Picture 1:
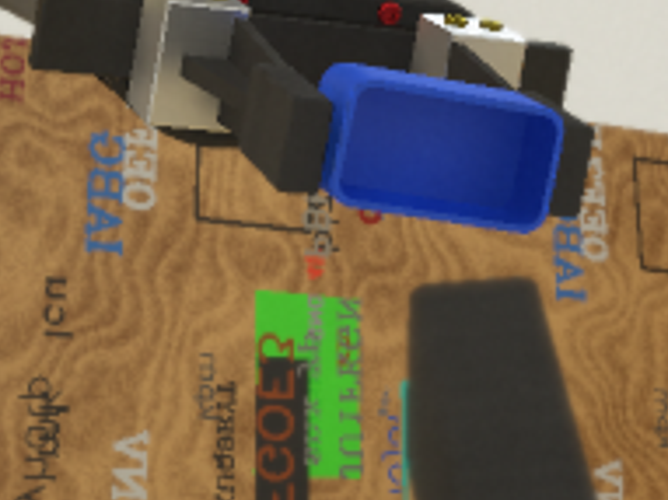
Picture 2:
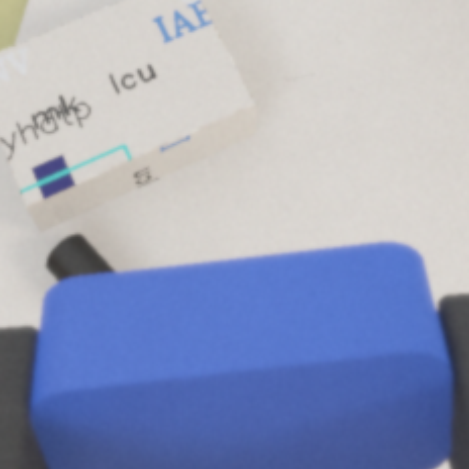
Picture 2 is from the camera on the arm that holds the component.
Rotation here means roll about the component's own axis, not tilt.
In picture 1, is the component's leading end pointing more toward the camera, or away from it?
toward

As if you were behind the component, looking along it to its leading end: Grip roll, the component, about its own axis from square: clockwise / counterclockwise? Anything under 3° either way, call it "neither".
counterclockwise

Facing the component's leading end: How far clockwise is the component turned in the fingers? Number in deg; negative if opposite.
4

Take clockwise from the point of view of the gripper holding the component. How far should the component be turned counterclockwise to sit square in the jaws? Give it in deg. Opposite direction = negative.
-4

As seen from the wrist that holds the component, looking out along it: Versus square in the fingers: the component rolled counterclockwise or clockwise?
counterclockwise
